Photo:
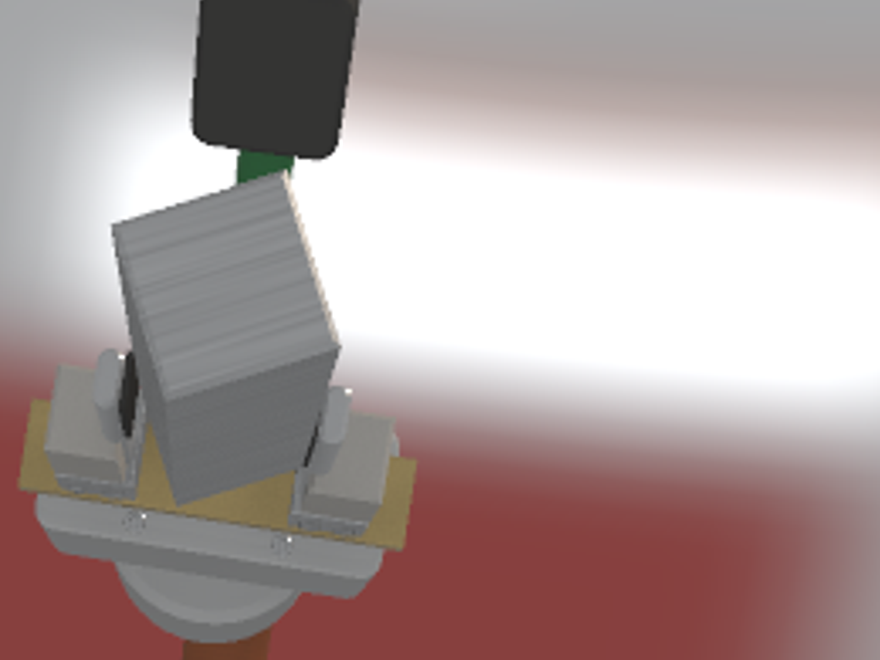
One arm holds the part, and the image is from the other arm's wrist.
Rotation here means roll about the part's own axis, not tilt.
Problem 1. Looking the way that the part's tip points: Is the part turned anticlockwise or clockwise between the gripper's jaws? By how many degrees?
clockwise, 26°
